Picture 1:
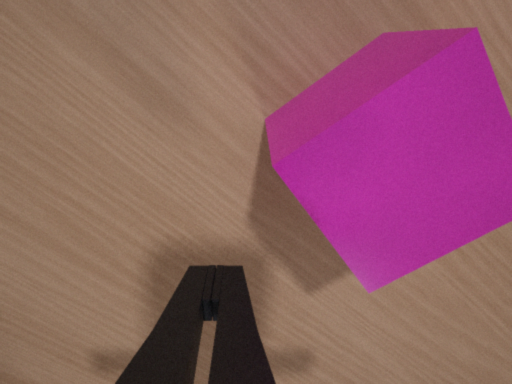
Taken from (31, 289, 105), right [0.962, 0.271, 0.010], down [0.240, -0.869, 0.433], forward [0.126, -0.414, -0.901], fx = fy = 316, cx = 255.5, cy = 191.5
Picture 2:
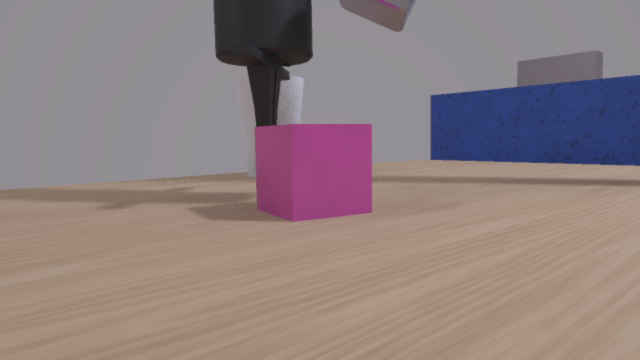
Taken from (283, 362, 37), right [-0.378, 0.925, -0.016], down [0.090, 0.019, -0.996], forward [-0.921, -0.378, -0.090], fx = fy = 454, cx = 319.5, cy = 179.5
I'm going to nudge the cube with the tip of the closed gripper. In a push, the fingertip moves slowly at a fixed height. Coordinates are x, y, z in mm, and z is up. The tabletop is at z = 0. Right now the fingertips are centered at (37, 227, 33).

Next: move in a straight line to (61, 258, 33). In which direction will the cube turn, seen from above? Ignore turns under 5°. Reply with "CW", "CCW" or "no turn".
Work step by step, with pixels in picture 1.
The push goes from (216, 274) to (333, 203).
In picture 1, it goes mostly right.
The center of mass is at (376, 153). Projected to the push's height, it's at (392, 167).
The push's line passes through the center of mass.
Pushing right, through the center of mass, slides it with almost no turn.
Answer: no turn

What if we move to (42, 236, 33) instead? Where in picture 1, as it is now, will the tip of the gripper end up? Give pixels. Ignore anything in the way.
(239, 253)

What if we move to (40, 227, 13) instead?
(231, 238)

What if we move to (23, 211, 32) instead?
(159, 303)
